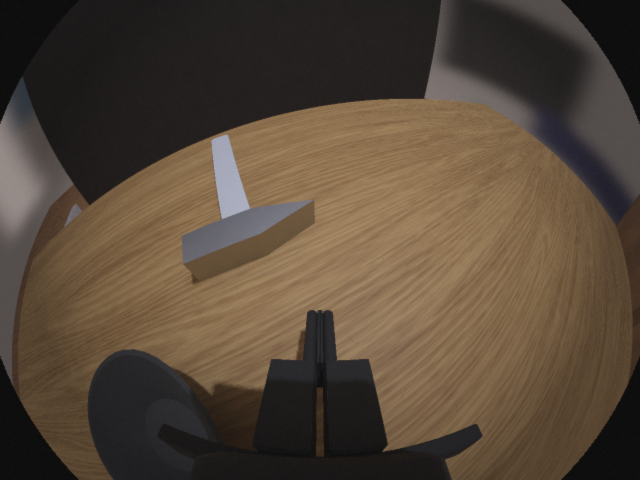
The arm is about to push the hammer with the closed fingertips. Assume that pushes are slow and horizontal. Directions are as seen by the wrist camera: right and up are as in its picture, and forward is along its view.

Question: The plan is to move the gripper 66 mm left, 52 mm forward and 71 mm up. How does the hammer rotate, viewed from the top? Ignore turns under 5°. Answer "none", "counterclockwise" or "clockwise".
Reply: counterclockwise

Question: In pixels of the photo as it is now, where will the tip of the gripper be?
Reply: [235, 204]

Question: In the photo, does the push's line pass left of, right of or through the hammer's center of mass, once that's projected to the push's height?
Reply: Right of it
